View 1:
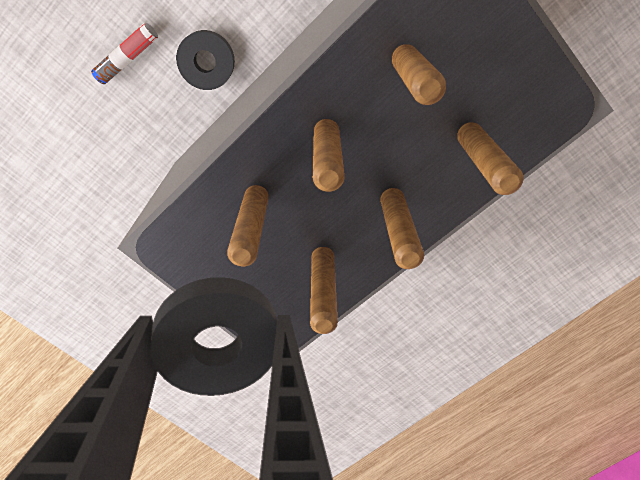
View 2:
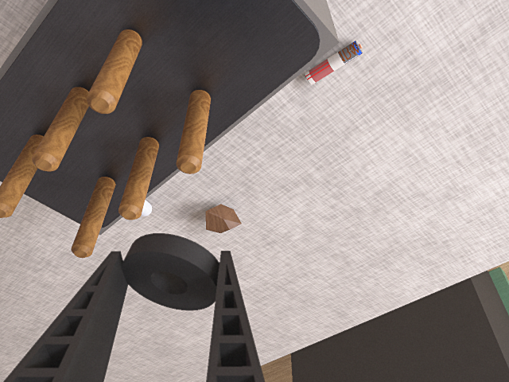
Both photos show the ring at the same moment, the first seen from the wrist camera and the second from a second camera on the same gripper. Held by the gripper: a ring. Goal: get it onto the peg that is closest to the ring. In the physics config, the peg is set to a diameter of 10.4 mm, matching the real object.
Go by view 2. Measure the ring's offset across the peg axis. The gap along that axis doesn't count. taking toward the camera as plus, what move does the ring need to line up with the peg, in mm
+3 mm
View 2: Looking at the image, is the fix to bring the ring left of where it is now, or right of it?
The fix is to bring it left.
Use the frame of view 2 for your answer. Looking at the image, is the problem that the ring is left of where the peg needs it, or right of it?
It's right of it.
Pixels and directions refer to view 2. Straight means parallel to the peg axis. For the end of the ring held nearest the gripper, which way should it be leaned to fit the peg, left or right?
right
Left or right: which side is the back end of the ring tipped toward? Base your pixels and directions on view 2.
Left
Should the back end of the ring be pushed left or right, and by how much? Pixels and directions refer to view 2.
Right, 11°
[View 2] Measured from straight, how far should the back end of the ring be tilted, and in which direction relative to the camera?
3°, toward the camera
